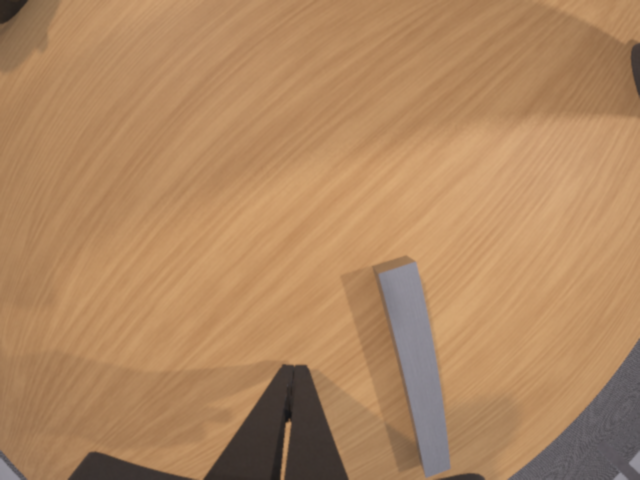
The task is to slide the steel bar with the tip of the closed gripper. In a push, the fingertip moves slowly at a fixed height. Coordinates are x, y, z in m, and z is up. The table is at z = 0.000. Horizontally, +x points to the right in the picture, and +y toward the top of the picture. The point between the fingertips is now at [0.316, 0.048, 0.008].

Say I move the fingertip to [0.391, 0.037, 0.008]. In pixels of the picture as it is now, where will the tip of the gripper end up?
[438, 380]

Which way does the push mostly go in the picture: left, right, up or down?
right

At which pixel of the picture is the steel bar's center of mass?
[422, 390]

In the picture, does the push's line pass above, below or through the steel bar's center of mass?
Above it

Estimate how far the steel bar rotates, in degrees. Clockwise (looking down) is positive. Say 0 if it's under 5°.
18
